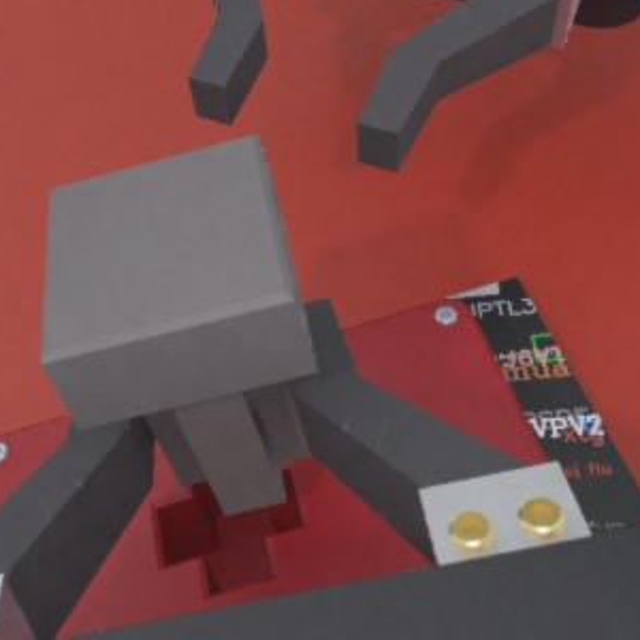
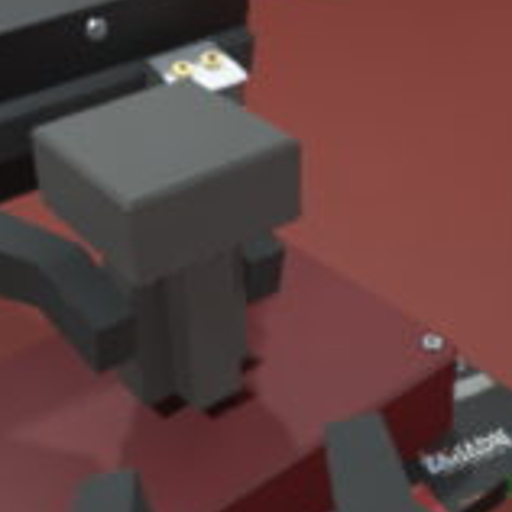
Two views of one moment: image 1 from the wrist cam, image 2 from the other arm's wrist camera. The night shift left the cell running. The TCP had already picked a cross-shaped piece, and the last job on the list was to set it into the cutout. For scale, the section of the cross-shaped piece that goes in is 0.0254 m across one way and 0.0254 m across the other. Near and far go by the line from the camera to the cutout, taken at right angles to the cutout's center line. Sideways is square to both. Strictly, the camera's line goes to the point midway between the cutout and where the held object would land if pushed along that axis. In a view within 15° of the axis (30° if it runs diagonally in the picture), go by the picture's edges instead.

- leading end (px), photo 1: (247, 447)
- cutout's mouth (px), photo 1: (227, 513)
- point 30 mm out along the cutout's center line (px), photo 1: (181, 419)
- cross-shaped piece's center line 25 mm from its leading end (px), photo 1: (212, 364)
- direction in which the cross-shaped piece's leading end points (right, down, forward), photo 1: [0.27, 0.76, 0.59]
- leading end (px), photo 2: (184, 372)
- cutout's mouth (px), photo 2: (197, 374)
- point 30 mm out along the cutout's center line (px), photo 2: (188, 262)
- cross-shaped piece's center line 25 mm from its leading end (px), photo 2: (175, 274)
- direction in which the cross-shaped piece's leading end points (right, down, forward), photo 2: [0.06, 0.85, 0.53]
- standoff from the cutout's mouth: 8.7 mm
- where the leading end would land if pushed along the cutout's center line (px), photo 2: (187, 403)
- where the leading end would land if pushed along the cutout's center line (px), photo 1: (258, 473)
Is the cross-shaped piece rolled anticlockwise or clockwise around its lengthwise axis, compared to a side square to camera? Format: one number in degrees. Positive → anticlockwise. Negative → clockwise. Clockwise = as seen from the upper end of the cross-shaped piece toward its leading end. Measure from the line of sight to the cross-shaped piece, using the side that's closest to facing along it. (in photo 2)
30
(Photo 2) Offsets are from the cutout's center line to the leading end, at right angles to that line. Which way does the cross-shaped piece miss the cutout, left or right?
left
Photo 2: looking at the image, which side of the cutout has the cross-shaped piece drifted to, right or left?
left
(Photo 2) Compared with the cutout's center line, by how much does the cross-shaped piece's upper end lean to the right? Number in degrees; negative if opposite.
0
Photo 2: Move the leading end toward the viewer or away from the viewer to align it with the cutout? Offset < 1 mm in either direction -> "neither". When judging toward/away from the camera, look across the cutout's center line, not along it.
away
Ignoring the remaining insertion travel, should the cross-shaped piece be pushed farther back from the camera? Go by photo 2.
Yes.
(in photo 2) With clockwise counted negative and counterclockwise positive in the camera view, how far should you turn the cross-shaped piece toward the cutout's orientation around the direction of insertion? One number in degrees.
+4°
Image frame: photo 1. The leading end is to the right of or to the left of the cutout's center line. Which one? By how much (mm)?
8.3 mm right
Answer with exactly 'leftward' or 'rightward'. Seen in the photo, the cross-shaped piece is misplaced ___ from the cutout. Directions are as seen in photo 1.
rightward
